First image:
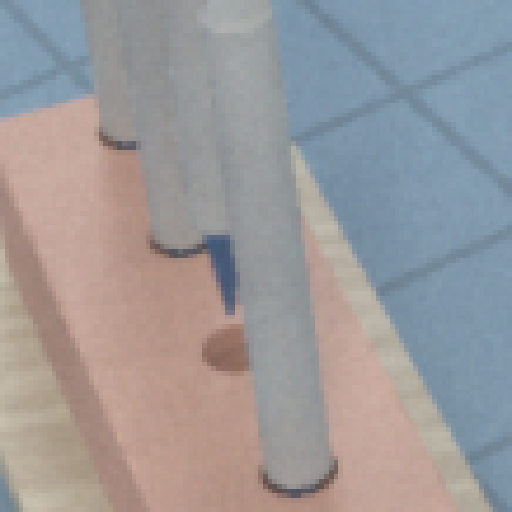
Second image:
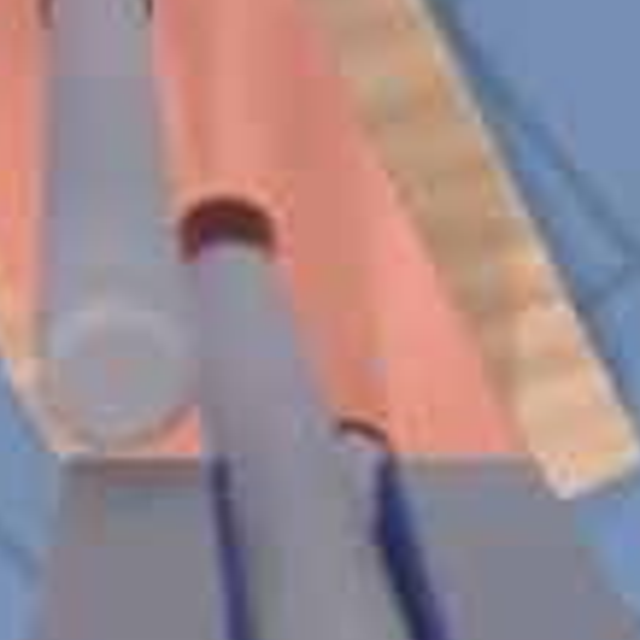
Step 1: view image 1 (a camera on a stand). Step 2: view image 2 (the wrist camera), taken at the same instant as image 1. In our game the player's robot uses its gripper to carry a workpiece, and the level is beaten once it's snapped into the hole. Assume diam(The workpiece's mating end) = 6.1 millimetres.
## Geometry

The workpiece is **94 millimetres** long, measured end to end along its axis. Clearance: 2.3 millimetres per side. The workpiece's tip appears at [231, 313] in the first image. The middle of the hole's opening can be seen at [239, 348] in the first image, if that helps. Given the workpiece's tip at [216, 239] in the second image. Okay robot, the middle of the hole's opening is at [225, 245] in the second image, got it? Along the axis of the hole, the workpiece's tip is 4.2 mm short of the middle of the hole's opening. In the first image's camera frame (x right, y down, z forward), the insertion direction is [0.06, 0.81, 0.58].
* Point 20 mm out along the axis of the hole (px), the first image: [223, 237]
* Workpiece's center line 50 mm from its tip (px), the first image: [196, 6]
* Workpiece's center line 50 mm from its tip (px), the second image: [271, 445]
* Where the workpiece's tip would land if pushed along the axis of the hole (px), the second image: [213, 222]
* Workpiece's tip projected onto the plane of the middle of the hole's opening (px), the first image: [234, 336]
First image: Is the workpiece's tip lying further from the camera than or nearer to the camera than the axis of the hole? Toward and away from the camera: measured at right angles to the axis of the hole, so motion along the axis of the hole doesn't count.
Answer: Further
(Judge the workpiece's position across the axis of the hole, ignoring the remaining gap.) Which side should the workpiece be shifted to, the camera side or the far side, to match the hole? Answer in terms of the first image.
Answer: The camera side, 3 mm.
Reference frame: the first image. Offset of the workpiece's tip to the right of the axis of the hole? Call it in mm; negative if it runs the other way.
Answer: 0
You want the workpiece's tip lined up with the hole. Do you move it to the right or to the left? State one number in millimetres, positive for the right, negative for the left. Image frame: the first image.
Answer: 0
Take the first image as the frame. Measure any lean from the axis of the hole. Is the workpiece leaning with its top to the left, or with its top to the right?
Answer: Top to the right
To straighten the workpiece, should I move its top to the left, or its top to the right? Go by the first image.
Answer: Top to the left
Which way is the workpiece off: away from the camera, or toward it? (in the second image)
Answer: toward
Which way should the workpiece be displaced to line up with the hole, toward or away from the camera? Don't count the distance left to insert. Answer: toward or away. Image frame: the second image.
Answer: away
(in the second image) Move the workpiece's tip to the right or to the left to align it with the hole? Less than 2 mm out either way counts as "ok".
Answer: ok
